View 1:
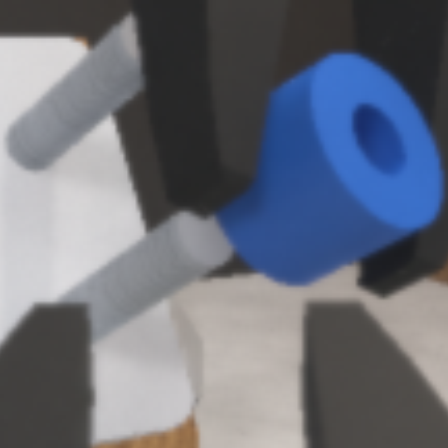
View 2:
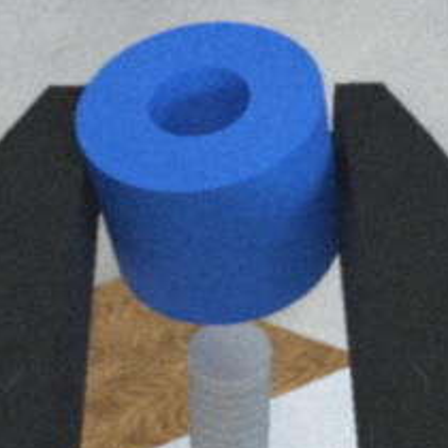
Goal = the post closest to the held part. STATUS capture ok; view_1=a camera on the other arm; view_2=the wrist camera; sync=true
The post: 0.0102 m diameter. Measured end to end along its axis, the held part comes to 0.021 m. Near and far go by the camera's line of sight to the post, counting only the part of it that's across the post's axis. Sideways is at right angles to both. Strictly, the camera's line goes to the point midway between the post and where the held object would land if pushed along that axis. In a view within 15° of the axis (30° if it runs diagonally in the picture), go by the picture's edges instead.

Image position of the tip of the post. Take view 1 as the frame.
[206, 234]
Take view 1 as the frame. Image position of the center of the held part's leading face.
[269, 202]
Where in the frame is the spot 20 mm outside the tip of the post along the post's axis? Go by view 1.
[284, 183]
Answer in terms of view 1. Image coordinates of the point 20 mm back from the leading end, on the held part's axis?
[373, 142]
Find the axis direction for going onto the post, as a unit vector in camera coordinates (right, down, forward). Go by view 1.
[-0.56, 0.31, 0.77]
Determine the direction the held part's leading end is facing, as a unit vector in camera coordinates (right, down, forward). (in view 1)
[-0.68, 0.35, 0.65]
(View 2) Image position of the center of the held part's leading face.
[228, 236]
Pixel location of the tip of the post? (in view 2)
[229, 349]
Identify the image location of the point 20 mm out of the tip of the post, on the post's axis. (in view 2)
[229, 224]
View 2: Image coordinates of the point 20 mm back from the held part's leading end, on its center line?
[200, 108]
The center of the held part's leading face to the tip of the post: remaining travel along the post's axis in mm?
17 mm
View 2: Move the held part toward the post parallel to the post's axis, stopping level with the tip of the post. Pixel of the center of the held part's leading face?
[229, 339]
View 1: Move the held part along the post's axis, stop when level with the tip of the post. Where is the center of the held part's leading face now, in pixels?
[205, 243]
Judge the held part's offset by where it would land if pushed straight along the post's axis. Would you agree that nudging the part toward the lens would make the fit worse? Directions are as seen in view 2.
No
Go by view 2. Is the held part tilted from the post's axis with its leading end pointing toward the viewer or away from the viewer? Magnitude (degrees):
away, 6 degrees
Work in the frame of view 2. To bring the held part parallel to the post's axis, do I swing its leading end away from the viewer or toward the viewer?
toward
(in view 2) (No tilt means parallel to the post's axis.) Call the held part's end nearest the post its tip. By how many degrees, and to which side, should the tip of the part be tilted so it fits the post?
8° to the left
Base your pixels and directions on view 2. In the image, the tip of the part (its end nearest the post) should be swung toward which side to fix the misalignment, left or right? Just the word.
left
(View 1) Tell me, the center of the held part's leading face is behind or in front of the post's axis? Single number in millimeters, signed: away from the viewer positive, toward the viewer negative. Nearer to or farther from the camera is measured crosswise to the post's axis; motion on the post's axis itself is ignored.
-1
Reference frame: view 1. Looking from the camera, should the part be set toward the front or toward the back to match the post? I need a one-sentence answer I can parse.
It should be set toward the back.
